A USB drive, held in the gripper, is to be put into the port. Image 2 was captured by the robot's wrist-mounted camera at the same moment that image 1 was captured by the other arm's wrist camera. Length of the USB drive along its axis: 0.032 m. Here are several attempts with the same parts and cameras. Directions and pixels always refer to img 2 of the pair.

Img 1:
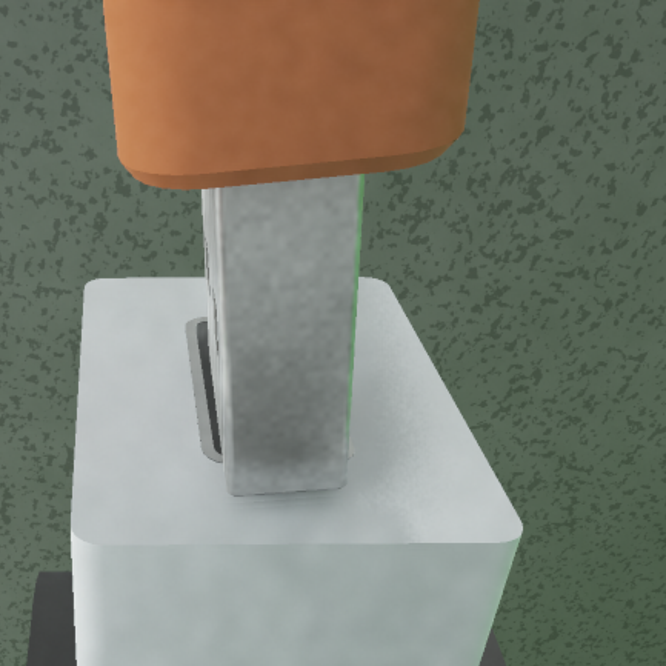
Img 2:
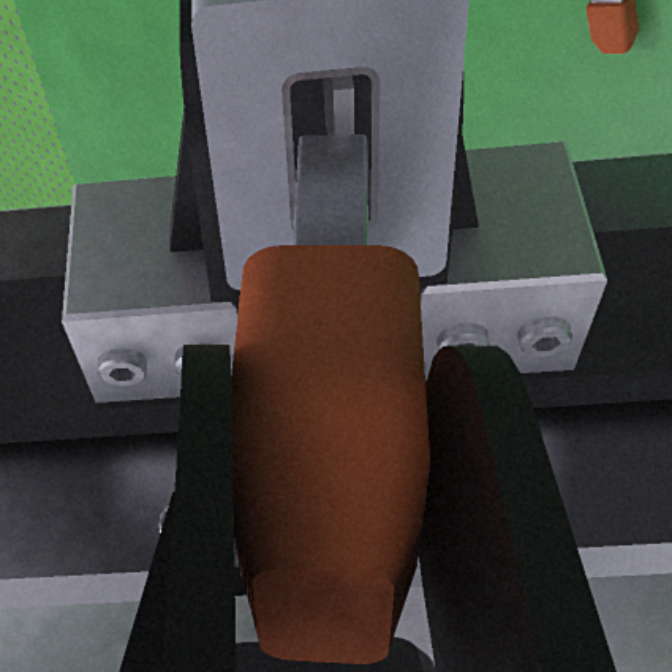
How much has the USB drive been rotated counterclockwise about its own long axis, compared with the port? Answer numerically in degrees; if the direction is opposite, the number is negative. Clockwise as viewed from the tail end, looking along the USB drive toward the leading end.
-1
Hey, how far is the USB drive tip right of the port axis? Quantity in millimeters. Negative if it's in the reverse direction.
-0.4
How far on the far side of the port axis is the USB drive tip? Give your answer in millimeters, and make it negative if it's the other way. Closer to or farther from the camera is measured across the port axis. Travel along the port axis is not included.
3.6
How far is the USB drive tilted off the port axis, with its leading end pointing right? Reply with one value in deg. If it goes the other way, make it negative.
6
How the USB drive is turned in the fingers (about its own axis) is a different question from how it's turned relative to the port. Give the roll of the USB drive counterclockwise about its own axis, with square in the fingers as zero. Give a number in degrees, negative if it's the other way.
5
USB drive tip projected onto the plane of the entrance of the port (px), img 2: (332,198)

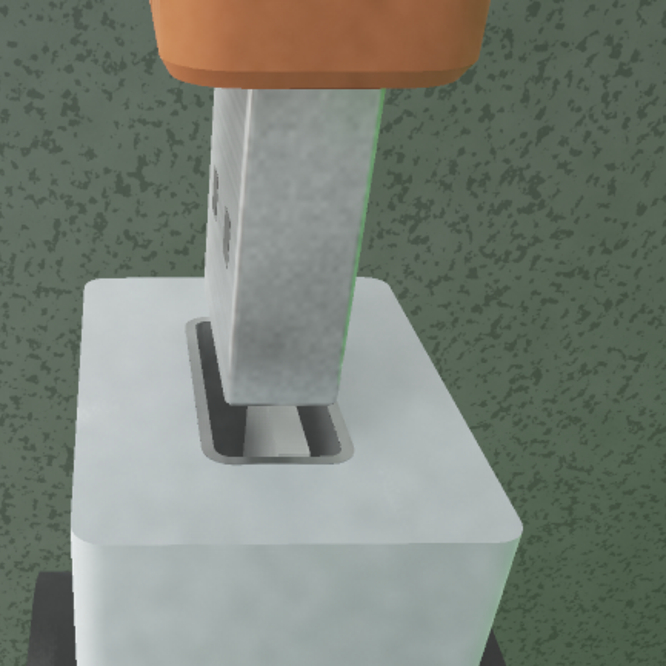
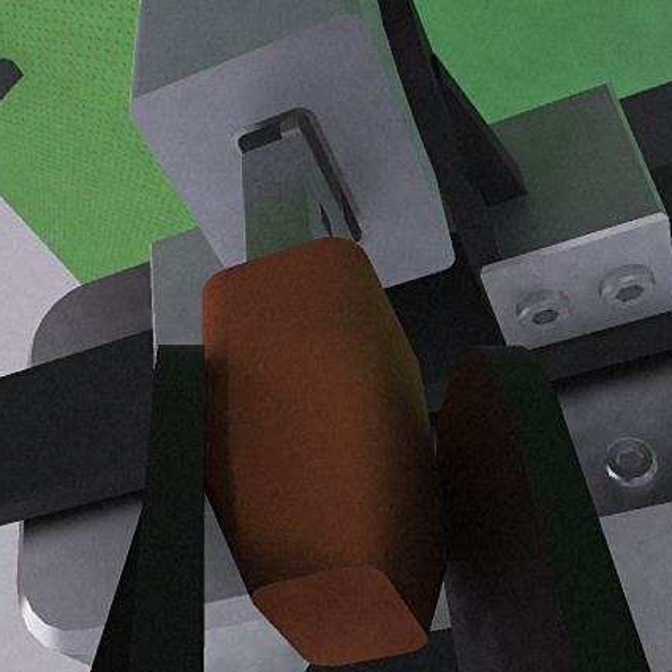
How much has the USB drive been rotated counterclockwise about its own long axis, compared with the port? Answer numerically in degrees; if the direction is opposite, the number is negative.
0
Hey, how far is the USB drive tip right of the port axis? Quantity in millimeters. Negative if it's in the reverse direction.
-0.1
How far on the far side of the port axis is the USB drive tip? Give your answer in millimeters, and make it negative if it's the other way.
-0.3
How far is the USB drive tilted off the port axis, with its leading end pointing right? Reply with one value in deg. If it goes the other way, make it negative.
0
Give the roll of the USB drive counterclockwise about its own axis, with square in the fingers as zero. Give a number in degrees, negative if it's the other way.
25
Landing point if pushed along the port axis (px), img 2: (301,187)
